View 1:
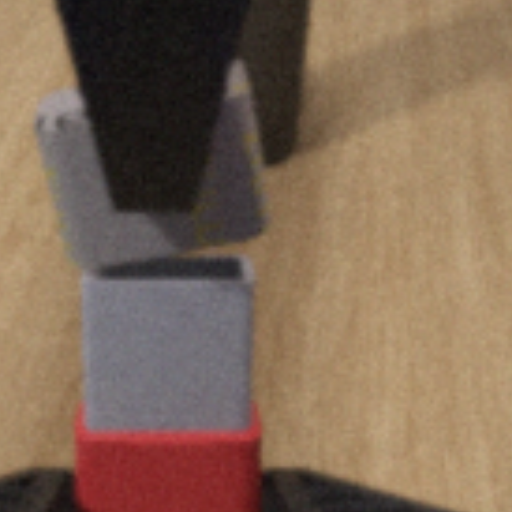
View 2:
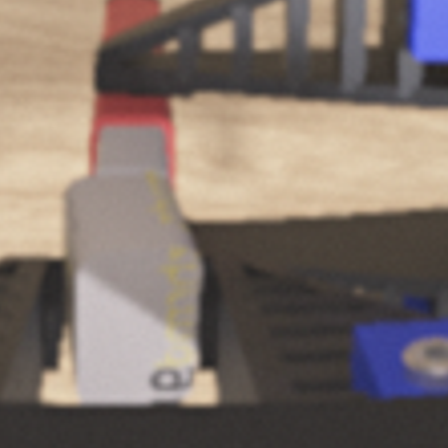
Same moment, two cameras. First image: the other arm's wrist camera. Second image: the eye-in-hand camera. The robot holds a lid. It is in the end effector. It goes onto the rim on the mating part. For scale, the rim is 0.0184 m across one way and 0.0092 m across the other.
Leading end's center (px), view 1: [168, 229]
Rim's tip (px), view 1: [168, 268]
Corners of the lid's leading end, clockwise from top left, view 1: [72, 221], [263, 187], [275, 237], [64, 274]
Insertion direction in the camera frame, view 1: [0.00, 0.99, 0.11]
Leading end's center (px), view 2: [116, 252]
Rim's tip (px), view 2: [131, 240]
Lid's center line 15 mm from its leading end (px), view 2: [136, 328]
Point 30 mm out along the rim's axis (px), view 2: [131, 356]
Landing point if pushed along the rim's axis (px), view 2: [117, 239]
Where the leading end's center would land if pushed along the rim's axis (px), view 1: [168, 263]
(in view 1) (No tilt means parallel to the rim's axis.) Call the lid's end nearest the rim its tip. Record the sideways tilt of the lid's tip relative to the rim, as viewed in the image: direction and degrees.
Right, 11°
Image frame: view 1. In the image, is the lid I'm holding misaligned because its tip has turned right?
Yes
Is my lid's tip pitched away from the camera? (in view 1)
Yes.
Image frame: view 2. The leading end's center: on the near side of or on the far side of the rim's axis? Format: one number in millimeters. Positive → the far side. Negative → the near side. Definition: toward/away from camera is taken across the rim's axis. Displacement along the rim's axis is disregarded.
0
